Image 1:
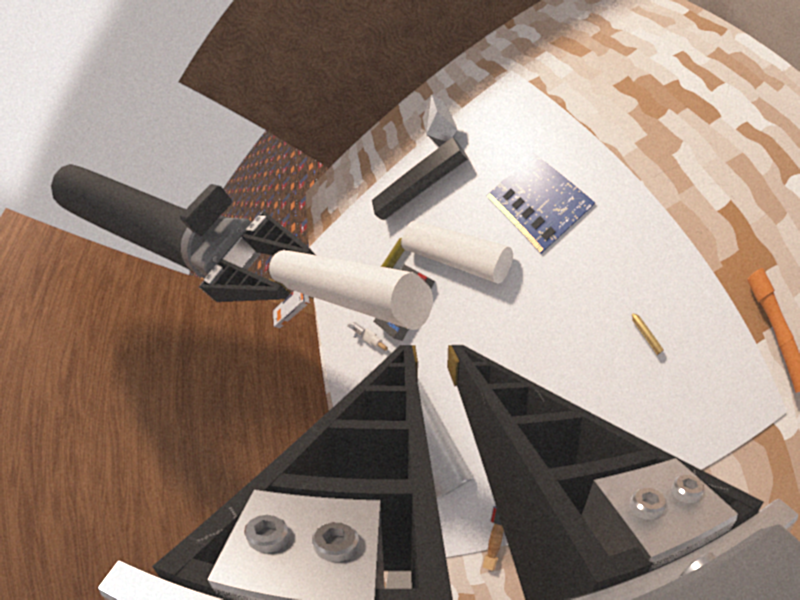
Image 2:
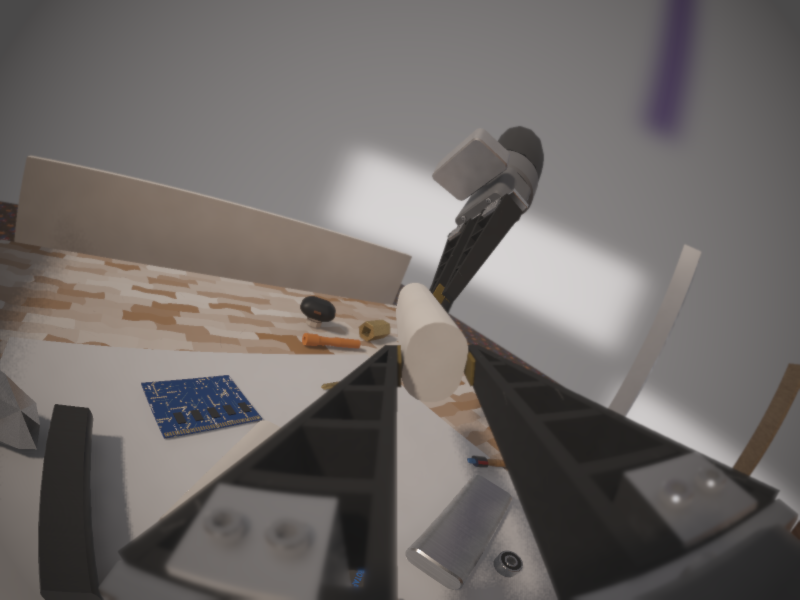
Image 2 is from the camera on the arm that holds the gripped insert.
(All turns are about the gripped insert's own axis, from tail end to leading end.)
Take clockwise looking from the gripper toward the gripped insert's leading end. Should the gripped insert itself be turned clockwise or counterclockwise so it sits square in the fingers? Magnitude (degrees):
counterclockwise, 11°
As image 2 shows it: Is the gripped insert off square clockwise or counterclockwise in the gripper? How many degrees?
clockwise, 11°
